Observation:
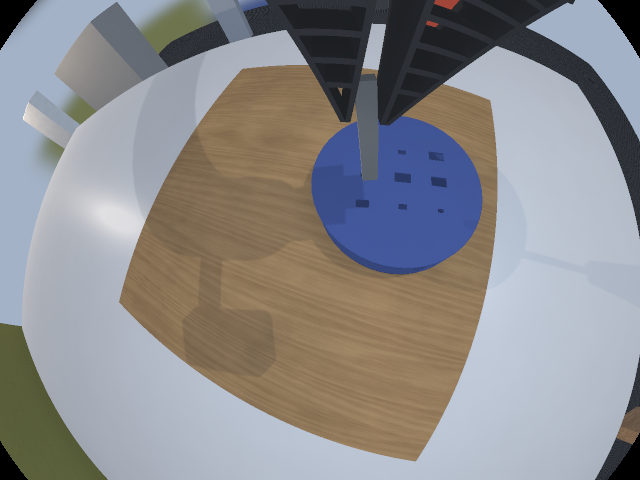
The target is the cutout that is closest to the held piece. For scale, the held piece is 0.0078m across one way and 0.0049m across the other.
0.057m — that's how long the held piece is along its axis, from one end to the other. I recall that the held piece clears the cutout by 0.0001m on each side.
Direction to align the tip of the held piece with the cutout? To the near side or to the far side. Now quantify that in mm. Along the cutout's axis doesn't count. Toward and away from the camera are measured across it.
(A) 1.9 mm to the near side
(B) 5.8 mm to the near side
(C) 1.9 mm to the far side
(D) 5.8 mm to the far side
A
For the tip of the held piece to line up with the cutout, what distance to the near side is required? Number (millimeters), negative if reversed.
+1.9
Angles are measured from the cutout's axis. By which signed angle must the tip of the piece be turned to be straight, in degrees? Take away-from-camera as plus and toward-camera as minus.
+5°
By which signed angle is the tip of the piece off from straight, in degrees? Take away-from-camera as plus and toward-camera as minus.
-5°
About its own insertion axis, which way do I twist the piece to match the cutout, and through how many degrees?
Clockwise, through 9 degrees.
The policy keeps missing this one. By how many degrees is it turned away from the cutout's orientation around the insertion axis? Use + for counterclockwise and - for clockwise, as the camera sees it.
9°
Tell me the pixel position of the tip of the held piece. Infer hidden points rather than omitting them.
[369, 176]
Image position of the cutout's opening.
[362, 203]
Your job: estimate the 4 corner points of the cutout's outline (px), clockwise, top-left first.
[356, 199], [369, 200], [368, 207], [355, 206]
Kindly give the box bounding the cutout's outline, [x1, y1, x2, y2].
[355, 199, 369, 207]
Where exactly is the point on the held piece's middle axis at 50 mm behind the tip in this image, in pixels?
[365, 95]
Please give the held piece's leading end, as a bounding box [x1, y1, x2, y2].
[361, 172, 377, 180]
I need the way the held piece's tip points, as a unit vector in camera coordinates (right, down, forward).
[0.20, 0.33, 0.92]
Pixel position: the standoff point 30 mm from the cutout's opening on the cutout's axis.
[361, 178]
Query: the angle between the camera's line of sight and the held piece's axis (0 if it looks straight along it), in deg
36°
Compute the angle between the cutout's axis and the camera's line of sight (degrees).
25°
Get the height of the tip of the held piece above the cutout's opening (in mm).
28.9 mm
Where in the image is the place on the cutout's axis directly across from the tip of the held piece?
[361, 179]
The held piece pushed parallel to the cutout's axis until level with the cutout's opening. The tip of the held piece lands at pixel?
[368, 200]
